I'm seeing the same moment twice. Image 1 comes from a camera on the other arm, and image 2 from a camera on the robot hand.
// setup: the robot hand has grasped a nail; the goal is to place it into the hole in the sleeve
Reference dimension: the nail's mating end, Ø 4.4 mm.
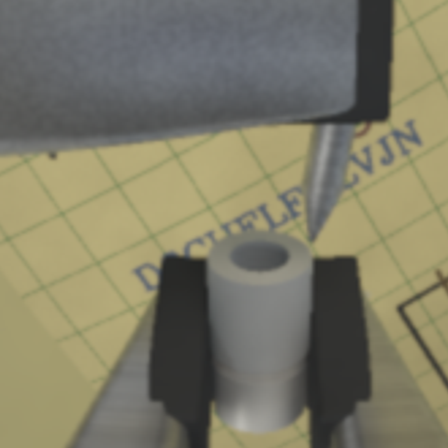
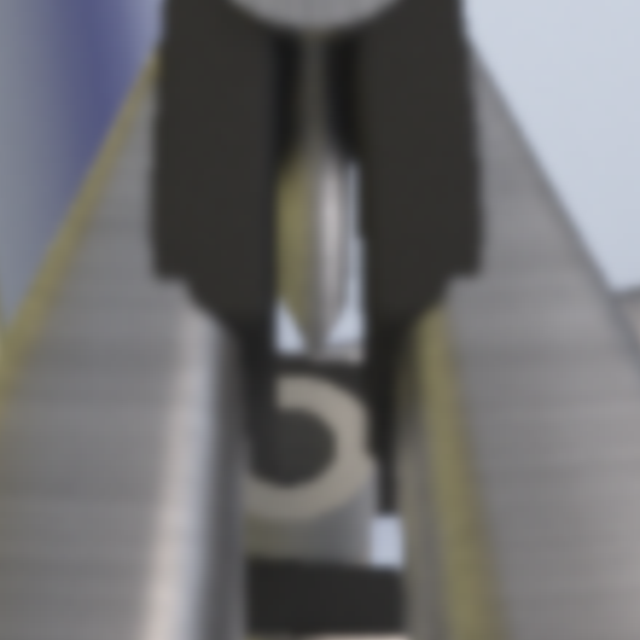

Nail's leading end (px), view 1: (311, 241)
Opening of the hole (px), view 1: (259, 255)
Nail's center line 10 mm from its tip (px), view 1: (328, 159)
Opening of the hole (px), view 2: (287, 446)
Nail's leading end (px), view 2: (315, 357)
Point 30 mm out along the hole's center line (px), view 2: (275, 187)
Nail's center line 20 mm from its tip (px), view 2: (314, 150)
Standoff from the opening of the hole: 3 mm
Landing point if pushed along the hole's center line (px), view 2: (315, 379)
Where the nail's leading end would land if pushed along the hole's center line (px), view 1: (311, 264)
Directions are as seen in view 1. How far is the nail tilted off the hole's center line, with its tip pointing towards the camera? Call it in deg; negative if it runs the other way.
0
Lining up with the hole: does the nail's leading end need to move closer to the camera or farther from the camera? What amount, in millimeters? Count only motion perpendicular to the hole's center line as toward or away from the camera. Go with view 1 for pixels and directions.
2 mm farther
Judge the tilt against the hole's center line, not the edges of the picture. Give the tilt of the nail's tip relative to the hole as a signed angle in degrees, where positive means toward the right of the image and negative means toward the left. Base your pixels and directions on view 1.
-8°
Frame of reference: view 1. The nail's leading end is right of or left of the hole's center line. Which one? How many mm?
5 mm right
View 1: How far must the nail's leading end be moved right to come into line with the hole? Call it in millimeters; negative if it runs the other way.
-5
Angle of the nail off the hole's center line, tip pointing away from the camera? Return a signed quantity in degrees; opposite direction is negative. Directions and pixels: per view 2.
-8
